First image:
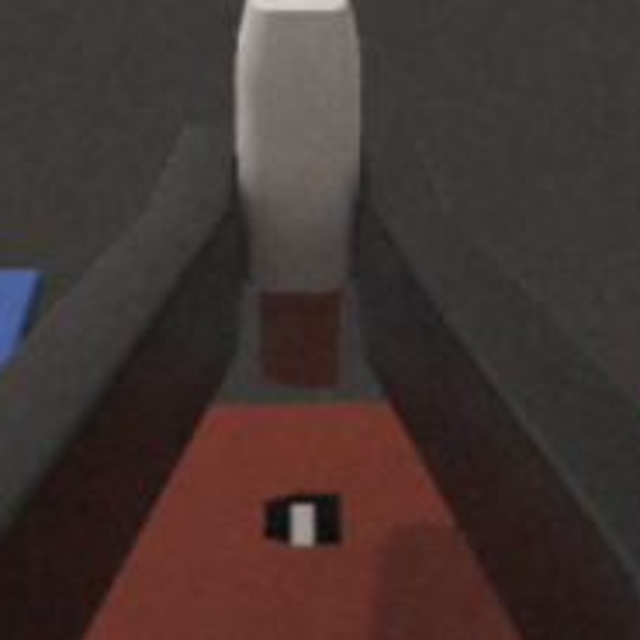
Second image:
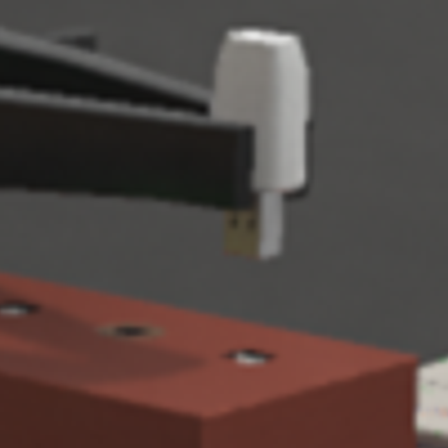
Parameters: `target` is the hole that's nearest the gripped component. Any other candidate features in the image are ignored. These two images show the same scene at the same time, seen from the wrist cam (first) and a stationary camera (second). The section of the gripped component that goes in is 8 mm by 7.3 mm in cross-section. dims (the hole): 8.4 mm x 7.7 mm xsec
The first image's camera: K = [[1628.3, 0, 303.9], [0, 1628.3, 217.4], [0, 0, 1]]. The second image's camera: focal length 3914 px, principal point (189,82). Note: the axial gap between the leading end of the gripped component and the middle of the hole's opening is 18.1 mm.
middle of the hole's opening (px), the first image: (302,518)
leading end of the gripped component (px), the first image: (299,365)
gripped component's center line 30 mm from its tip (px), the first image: (298,72)
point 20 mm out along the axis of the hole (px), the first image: (301,348)
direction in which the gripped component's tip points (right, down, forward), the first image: [0.00, 0.89, 0.46]
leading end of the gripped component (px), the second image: (254,253)
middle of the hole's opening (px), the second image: (250,356)
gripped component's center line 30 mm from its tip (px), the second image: (260,81)
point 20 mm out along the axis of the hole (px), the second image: (254,242)
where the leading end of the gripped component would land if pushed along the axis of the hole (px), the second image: (251,355)
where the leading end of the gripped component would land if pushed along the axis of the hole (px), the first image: (300,518)
